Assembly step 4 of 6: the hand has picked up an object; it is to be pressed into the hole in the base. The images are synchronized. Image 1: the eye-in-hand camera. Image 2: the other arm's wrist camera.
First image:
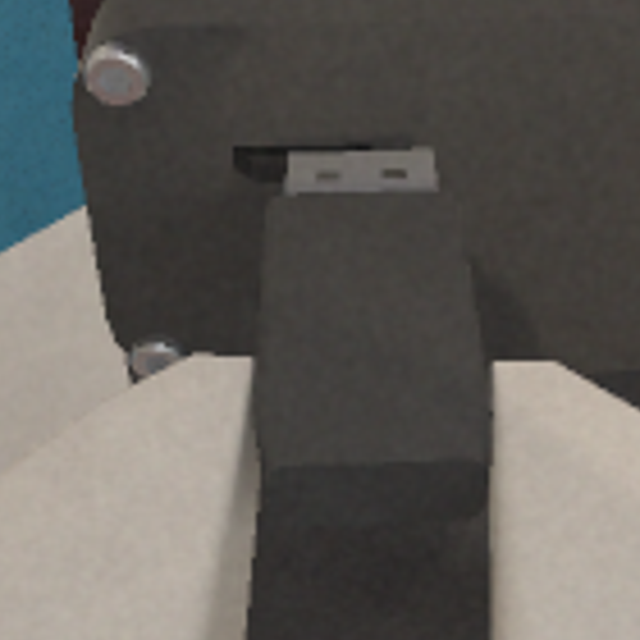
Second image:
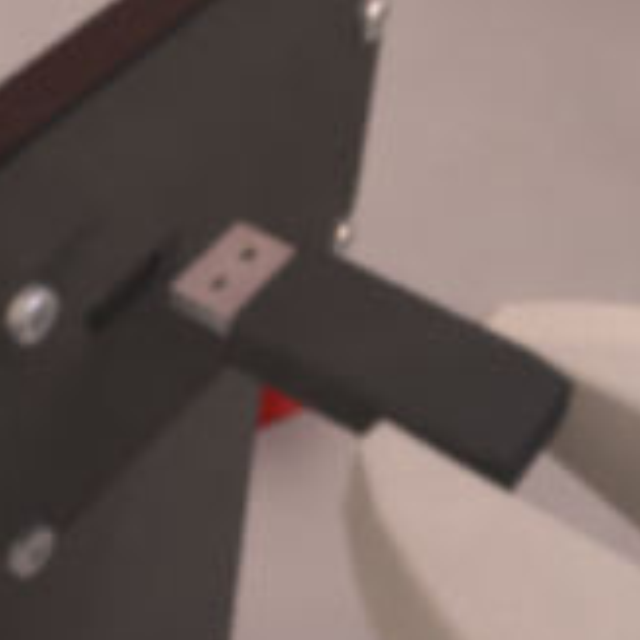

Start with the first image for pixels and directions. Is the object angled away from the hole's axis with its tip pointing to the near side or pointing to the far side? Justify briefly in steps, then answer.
If it were straight, the object would be seen about 37° from end-on
It's seen about 35° from end-on
Its rear end leans 37 - 35 = 2° to the near side, so its tip points to the far side
So: Far side

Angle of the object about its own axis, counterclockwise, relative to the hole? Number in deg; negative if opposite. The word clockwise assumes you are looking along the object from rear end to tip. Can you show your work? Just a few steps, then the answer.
Across its tip, its midline runs from (289, 170) to (432, 165)
Matched to the hole, that would run from (289, 170) to (432, 165)
So it's rolled about 0°
So: 0

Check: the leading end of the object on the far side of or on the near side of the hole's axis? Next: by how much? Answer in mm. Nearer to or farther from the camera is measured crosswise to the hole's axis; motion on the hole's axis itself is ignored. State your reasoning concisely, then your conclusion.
The first image: tip at (360, 168), hole at (303, 164)
The second image: tip at (202, 267), hole at (123, 296)
Let g be the gap along the axis, d the offset away from the first image's camera, and s the offset to the right in the first image
s ≈ 5.7 mm
In the first image it looks 0.1 mm out along the axis: 0.6 g + 0.8 d - 0.03 s = 0.1
In the second image it looks 6.4 mm out along the axis: 0.91 g + 0.31 d + 0.27 s = 6.4
Solving: g = 7.0 mm, d = -4.9 mm
So: 4.9 mm to the near side

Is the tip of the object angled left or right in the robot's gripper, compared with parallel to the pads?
Left

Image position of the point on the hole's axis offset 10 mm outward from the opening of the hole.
(301, 224)

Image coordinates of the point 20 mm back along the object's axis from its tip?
(367, 298)

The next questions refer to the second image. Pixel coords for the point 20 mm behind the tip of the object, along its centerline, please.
(350, 343)

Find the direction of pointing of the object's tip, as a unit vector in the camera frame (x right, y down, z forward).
[-0.79, -0.36, 0.50]

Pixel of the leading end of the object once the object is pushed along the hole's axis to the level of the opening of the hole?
(155, 241)

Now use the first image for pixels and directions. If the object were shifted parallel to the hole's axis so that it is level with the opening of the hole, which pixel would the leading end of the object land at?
(359, 128)
